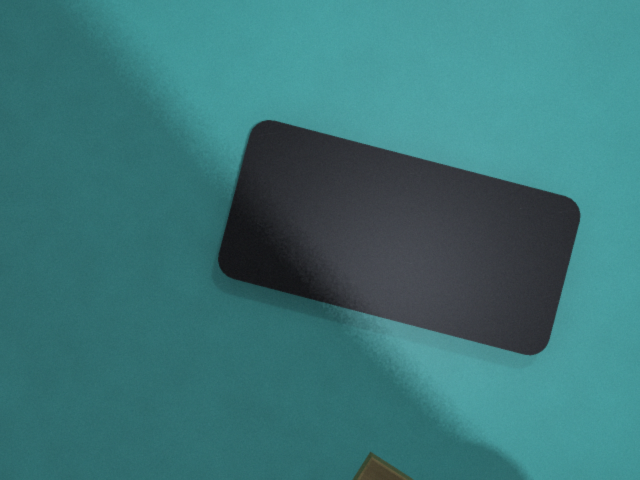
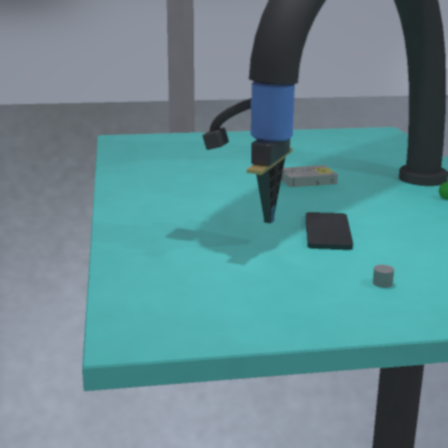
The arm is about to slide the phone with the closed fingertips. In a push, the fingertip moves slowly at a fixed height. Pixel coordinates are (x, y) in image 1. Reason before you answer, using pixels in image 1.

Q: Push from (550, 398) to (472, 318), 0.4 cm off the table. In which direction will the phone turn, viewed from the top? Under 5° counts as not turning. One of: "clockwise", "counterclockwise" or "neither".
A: Center of mass: (398, 237)
Looking along the push, its line passes 0.1 cm left of the center of mass.
The fingertip meets that side 58° from head-on, so it slides along it, and the force ends up right of the center of mass.
That turns it counterclockwise.
Answer: counterclockwise
